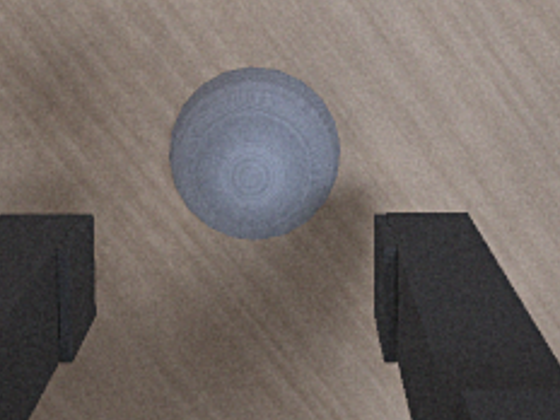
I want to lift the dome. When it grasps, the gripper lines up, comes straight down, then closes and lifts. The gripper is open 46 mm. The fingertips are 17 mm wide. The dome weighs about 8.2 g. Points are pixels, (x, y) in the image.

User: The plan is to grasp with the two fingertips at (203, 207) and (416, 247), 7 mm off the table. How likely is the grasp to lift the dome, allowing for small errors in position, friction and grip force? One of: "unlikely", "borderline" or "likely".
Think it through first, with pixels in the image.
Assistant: Way in: a finger hits the dome at (203, 184).
Answer: unlikely
